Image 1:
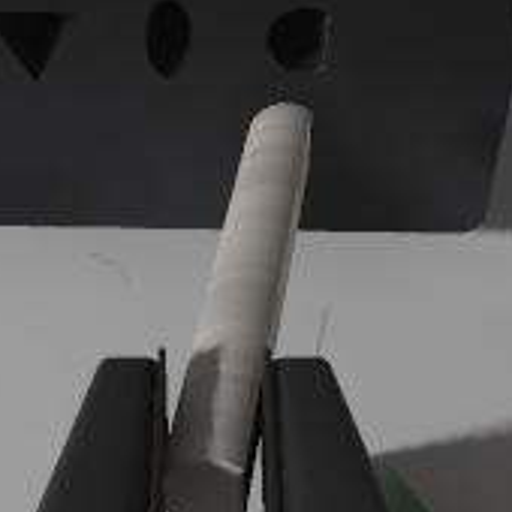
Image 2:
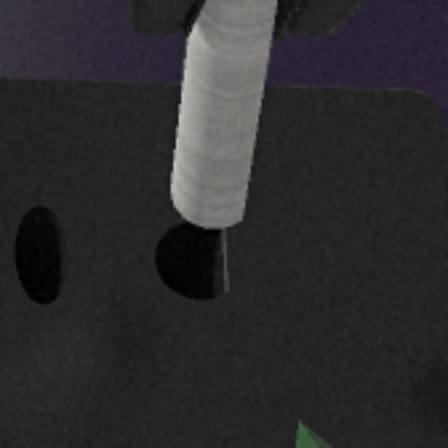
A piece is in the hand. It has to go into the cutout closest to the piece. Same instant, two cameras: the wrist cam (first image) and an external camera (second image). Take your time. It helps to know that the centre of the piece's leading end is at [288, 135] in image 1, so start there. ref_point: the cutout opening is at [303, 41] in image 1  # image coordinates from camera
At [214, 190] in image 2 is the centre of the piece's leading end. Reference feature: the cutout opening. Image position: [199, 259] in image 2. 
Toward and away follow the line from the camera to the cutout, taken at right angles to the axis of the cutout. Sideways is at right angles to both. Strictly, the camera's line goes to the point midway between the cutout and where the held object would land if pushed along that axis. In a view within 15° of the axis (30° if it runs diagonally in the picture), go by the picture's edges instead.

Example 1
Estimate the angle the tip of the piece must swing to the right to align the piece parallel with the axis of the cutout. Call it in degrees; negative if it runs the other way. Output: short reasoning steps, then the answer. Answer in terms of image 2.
Tip at [214, 190]
30 mm back along its center line: [230, 76]
If it were straight, that would be at [274, 81]
The difference has a component of 40.8 px to the left
At about 8.72 px/mm, that's 40.8 / 8.72 = 4.7 mm
Its rear end leans asin(4.7 / 30) = 9° that way, so its tip points to the right
Answer: -9
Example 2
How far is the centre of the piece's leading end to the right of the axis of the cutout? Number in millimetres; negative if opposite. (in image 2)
-2.5
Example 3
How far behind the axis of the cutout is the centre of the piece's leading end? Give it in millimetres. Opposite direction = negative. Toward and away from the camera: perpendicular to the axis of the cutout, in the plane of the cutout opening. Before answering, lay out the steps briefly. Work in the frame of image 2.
Image 2: tip at [214, 190], cutout at [199, 259]
Image 1: tip at [288, 135], cutout at [303, 41]
Let g be the gap along the axis, d the offset away from image 2's camera, and s the offset to the right in image 2
s ≈ -2.5 mm
In image 2 it looks 8.2 mm out along the axis: 0.45 g + 0.89 d = 8.2
In image 1 it looks 12.3 mm out along the axis: 0.51 g - 0.67 d + 0.54 s = 12.3
Solving: g = 23.4 mm, d = -2.6 mm
Answer: -2.6
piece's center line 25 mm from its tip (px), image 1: [264, 249]
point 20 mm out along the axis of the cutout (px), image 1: [312, 115]
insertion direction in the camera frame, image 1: [0.00, -0.60, 0.80]
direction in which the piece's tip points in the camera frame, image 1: [0.16, -0.57, 0.81]
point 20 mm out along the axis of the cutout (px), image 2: [235, 194]
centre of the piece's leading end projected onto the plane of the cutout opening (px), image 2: [172, 266]
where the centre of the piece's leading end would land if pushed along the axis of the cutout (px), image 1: [280, 47]
